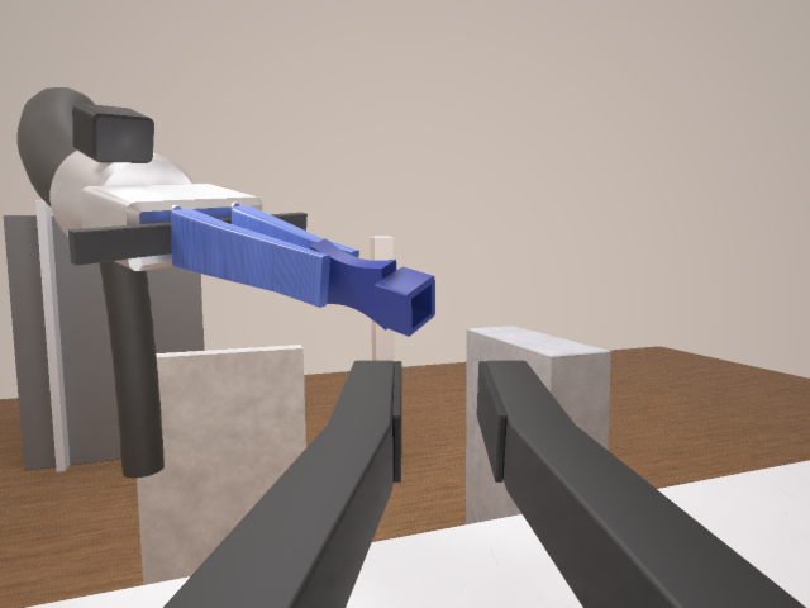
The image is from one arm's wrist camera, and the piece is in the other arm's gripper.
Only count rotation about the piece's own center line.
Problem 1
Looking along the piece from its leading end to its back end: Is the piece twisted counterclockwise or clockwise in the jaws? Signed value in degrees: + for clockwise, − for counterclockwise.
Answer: -15.0
